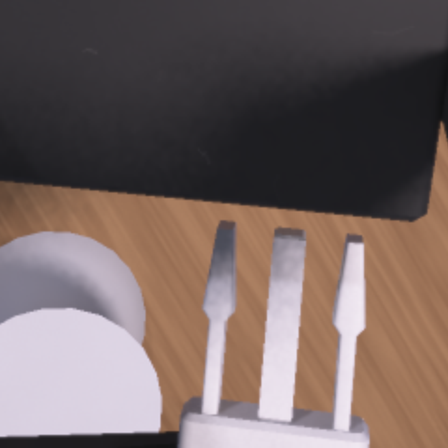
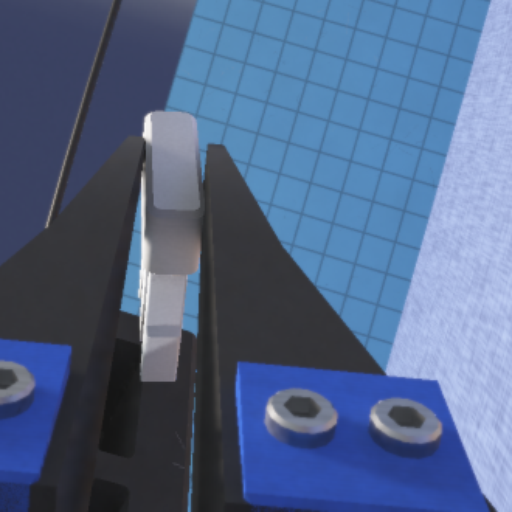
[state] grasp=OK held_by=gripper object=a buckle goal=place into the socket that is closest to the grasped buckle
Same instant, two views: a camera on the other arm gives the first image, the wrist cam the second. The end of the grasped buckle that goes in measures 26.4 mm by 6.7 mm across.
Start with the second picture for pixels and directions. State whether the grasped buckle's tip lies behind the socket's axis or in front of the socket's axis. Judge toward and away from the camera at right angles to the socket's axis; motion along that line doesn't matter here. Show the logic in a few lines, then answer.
The second picture: tip at x=156, y=333, socket at x=122, y=394
The first picture: tip at x=290, y=231, socket at x=265, y=159
Let g be the gap along the axis, d the offset away from the second picture's camera, and s the offset to the right in the second picture
s ≈ 0.4 mm
In the second picture it looks 13.1 mm out along the axis: 0.66 g + 0.76 d = 13.1
In the first picture it looks 10.9 mm out along the axis: 0.91 g - 0.15 d - 0.38 s = 10.9
Solving: g = 13.1 mm, d = 5.9 mm
Answer: behind
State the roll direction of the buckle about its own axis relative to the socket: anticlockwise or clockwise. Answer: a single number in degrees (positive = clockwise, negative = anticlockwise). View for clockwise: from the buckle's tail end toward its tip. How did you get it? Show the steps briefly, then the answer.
Across its tip, its midline runs from x=139, y=333 to x=173, y=333
Matched to the socket, that would run from x=139, y=331 to x=173, y=335
So it's rolled about 6° anticlockwise
Answer: -6
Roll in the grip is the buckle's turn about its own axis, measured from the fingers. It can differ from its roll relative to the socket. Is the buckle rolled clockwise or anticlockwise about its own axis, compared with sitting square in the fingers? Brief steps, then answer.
Across its tip, its midline runs from x=139, y=333 to x=173, y=333
Square in the fingers, that would run from x=139, y=331 to x=173, y=334
So it's rolled about 6° anticlockwise
Answer: anticlockwise
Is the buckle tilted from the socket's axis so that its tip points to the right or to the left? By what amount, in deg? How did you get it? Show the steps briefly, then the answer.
Tip at x=156, y=333
30 mm back along its center line: x=168, y=216
If it were straight, that would be at x=211, y=226
The difference has a component of 43.4 px to the left
At about 5.48 px/mm, that's 43.4 / 5.48 = 7.9 mm
Its tail end leans asin(7.9 / 30) = 15° that way, so its tip points to the right
Answer: right, 15 deg
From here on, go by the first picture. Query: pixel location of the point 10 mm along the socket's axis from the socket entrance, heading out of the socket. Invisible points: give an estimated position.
x=258, y=216
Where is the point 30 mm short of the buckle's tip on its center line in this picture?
x=274, y=419
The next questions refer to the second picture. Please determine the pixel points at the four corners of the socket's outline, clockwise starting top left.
x=112, y=336, x=146, y=346, x=133, y=460, x=94, y=449
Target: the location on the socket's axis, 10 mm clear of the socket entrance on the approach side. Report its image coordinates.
x=138, y=362
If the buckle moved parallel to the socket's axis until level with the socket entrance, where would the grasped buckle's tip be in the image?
x=134, y=374
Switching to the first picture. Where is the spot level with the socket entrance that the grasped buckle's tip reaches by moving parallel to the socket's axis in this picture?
x=299, y=157
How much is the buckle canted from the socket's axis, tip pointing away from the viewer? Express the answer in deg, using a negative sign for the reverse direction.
16
